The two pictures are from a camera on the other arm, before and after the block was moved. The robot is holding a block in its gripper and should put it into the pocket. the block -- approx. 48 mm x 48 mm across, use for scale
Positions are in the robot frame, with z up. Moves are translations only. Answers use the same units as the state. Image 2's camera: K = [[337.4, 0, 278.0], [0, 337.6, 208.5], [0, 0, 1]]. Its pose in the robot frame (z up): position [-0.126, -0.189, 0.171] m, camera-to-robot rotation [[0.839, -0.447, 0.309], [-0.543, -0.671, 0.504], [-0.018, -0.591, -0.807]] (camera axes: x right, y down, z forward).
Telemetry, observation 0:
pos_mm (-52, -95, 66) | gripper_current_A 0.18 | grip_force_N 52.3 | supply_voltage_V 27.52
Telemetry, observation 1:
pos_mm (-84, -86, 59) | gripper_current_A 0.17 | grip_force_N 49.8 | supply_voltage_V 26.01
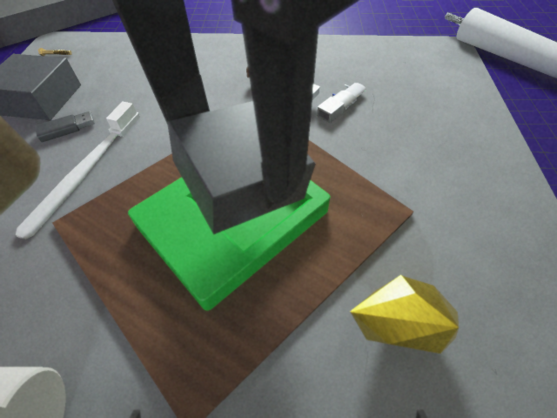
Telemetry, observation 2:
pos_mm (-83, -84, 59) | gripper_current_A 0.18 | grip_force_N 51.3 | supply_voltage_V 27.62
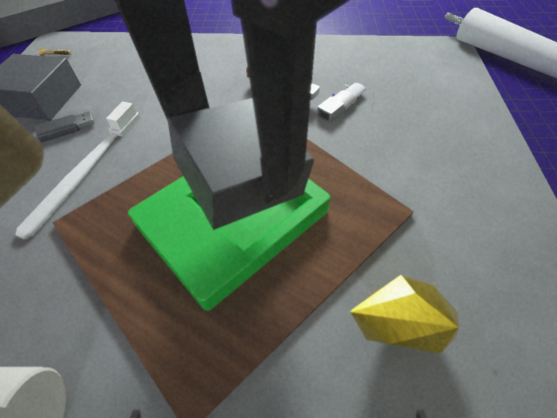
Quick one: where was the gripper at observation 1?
(-84, -86, 59)
